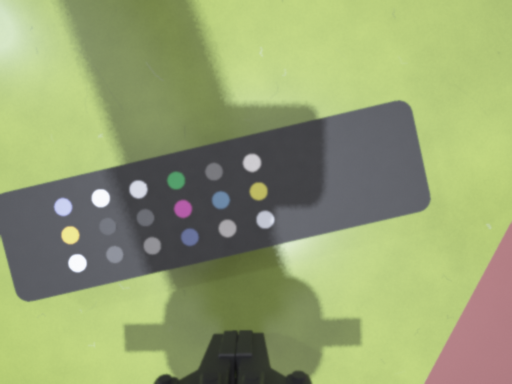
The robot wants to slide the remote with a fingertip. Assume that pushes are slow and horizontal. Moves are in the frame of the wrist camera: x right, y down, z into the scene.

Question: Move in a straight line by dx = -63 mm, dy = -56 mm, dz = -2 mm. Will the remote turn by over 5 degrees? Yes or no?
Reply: Yes

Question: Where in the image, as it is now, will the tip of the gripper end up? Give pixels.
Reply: (92, 226)

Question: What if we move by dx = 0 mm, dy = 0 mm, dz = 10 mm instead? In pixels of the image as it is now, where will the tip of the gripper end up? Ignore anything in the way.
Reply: (240, 344)

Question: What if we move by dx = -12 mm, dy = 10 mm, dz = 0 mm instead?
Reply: (211, 377)
